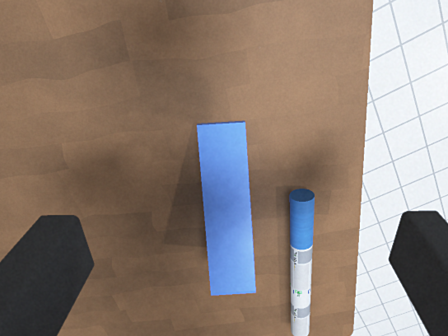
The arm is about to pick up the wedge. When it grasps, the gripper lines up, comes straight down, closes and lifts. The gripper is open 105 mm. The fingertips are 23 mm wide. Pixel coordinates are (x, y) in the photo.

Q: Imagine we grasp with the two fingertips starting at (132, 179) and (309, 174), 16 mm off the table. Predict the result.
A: It's held firmly, and lifts cleanly.
